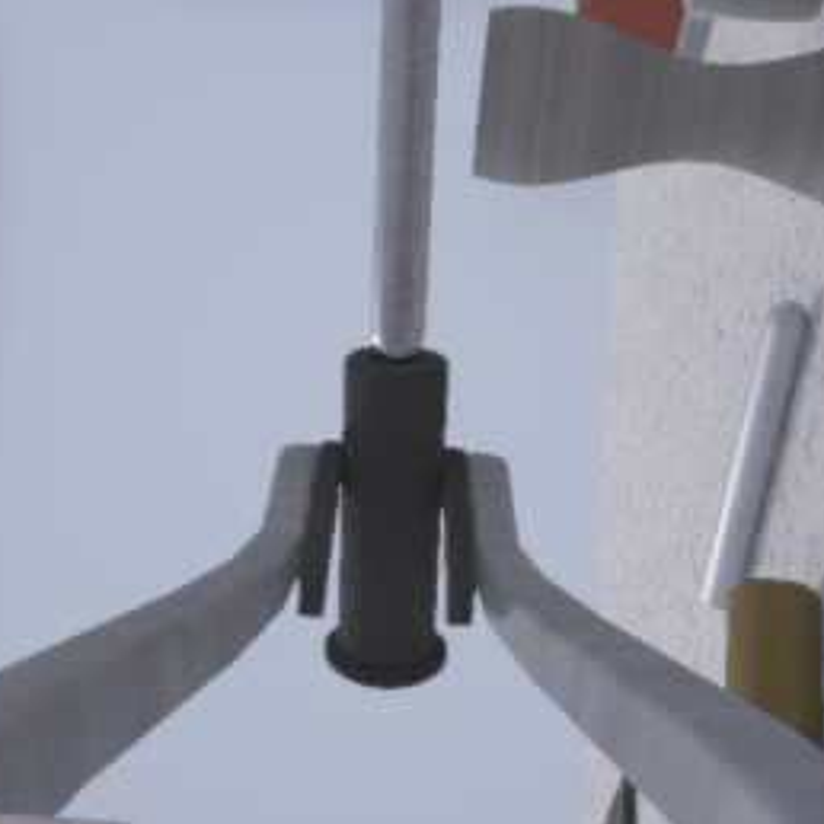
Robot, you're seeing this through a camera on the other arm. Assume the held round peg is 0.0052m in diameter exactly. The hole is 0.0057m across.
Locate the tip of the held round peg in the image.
(397, 356)
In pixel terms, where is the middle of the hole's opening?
(396, 357)
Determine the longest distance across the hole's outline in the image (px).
54 px
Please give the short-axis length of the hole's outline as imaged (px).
15 px
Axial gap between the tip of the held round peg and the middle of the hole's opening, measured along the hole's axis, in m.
0.0026 m
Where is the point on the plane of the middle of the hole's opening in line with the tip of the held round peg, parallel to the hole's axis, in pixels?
(396, 382)
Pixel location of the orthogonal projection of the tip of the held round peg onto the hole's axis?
(397, 333)
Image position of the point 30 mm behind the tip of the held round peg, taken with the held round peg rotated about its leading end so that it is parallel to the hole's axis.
(409, 32)
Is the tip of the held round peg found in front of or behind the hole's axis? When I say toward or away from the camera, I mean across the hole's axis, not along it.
In front
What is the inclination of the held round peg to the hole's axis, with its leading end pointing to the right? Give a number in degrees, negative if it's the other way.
0
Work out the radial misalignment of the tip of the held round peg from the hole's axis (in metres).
0.0087 m
